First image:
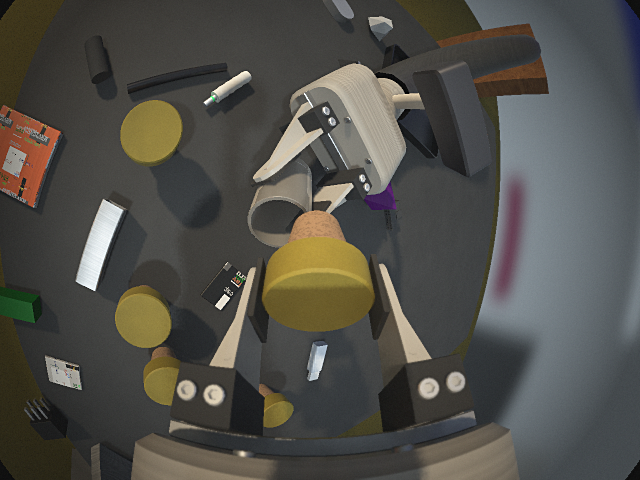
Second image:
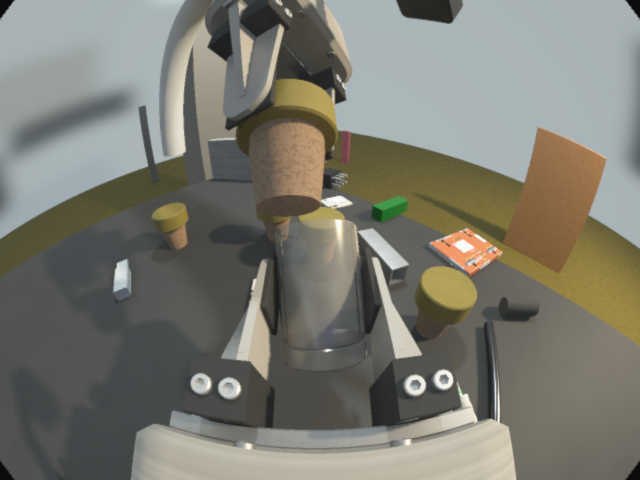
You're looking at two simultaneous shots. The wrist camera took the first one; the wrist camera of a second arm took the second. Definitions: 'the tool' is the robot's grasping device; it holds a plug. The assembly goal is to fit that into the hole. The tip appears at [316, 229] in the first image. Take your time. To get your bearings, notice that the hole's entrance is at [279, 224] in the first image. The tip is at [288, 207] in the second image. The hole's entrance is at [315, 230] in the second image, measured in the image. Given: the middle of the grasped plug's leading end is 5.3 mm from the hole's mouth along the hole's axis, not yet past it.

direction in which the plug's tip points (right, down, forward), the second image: [0.07, 0.98, -0.20]
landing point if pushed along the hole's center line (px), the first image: [316, 223]
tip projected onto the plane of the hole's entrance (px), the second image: [289, 220]
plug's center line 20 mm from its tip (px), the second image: [287, 160]

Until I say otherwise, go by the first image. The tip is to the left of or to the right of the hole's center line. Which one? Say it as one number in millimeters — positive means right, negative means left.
19.5

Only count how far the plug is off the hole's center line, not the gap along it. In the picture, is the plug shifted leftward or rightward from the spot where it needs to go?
It's shifted rightward.
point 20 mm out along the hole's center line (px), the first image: [275, 250]

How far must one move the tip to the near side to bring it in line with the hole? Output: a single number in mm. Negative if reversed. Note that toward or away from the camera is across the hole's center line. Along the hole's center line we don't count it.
-2.4

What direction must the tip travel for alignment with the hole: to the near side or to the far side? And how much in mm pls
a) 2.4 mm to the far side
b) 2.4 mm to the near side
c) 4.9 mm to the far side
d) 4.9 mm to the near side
a
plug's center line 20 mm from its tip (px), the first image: [317, 257]
